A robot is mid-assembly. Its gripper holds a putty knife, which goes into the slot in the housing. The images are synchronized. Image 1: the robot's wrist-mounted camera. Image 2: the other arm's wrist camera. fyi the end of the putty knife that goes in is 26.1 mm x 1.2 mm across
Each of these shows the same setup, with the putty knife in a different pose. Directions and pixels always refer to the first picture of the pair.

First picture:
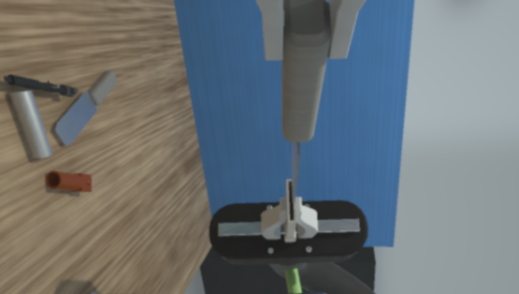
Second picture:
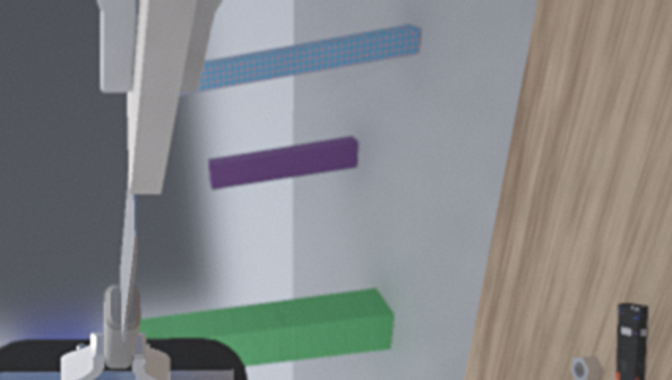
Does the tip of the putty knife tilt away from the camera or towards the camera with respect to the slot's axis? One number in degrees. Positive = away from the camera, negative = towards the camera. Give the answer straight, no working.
0.0
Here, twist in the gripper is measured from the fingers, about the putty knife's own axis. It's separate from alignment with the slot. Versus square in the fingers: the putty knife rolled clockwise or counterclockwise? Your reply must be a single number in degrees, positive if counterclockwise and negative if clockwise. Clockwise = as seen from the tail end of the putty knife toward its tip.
0.0
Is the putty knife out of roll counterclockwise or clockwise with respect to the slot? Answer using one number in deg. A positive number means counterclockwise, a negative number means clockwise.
0.0
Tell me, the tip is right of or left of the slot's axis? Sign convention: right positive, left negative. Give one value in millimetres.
0.0

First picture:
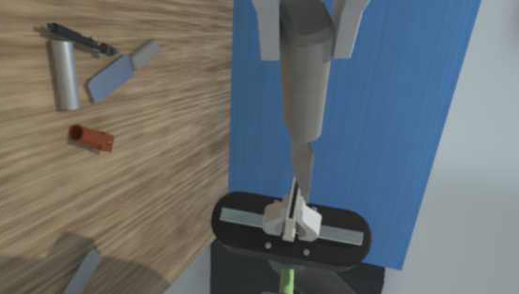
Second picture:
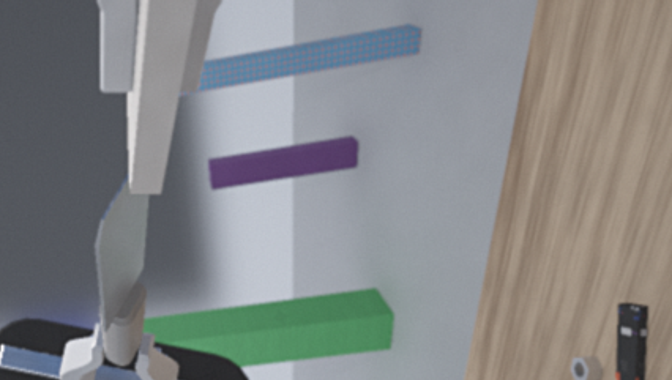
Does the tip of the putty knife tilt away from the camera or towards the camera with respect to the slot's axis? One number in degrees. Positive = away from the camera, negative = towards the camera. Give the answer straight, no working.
-0.2
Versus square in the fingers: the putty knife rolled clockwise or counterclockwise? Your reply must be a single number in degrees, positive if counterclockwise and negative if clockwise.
17.1
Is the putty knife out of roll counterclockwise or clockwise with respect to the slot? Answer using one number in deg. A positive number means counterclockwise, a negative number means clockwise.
29.4
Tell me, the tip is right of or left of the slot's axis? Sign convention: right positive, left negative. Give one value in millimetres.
2.7

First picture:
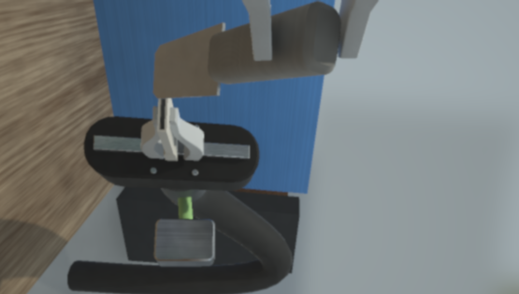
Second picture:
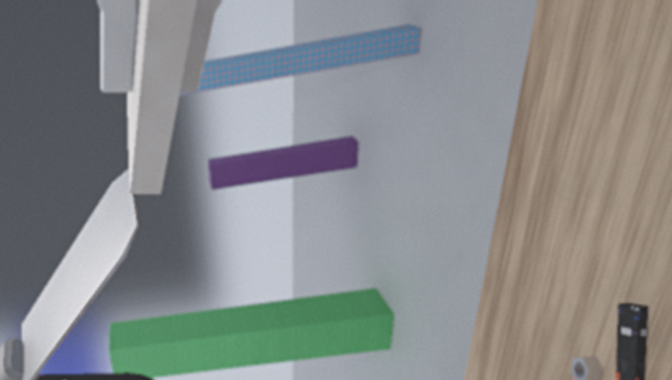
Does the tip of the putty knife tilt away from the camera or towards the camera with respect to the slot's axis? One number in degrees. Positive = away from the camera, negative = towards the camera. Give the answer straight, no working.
27.6
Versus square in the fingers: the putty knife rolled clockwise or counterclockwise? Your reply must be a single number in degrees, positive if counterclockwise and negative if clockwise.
-10.7
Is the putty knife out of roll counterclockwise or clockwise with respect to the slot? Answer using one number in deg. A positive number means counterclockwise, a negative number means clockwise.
1.3

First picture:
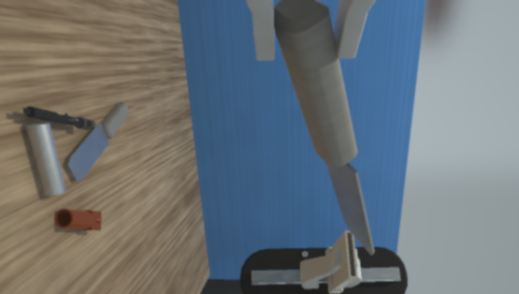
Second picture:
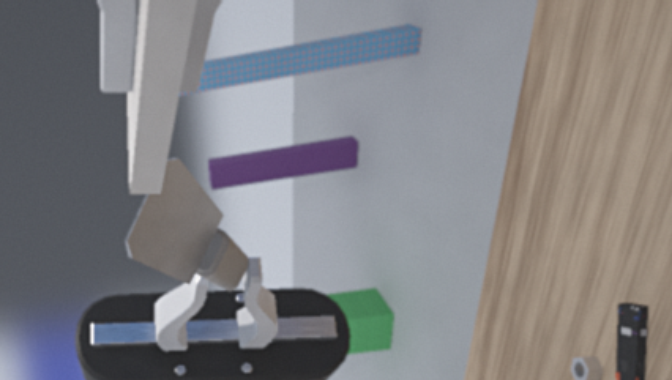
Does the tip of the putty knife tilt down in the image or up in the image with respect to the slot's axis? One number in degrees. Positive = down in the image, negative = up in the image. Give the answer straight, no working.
13.5
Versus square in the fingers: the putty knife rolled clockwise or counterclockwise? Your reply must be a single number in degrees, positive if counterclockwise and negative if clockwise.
28.4
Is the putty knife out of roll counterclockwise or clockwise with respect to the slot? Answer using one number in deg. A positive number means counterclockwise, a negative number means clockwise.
29.9
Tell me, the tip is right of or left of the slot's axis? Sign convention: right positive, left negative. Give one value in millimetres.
-2.3

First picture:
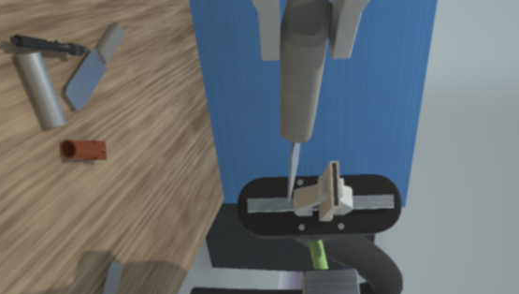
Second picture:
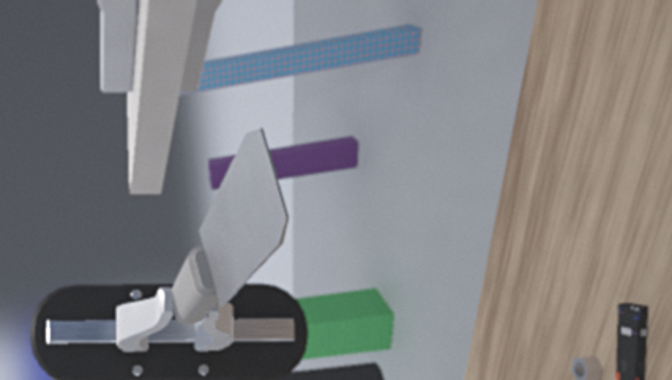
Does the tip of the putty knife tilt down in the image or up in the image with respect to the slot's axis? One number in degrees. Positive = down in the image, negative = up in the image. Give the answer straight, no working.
7.8
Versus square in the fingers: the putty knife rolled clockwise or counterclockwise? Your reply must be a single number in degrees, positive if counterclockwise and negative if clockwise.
-13.9
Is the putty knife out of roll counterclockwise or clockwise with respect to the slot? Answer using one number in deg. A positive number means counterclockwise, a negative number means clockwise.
-13.9
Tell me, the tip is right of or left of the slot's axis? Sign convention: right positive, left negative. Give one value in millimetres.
-27.9

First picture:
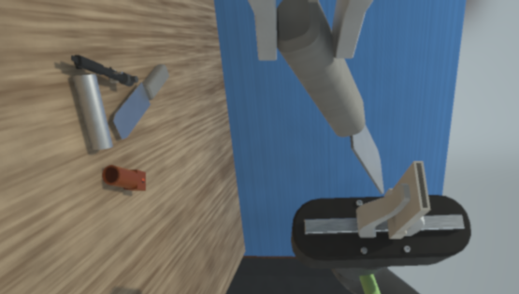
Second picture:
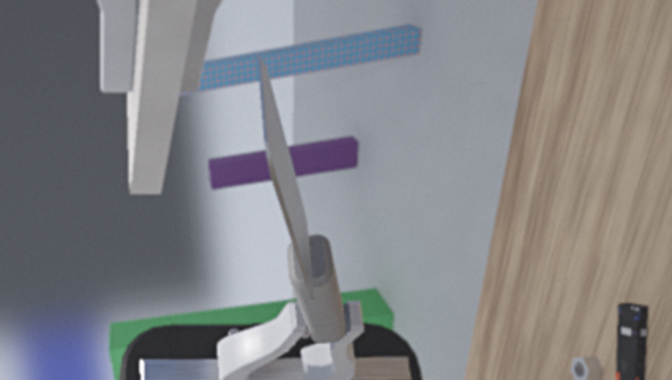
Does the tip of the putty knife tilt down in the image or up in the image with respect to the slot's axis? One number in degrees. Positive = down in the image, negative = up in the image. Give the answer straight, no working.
-3.7
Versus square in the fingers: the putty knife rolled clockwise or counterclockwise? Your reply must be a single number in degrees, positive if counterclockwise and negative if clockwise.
0.7
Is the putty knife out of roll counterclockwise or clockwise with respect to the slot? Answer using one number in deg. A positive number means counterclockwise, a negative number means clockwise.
0.0
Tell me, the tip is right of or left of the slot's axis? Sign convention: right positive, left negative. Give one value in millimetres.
-23.2
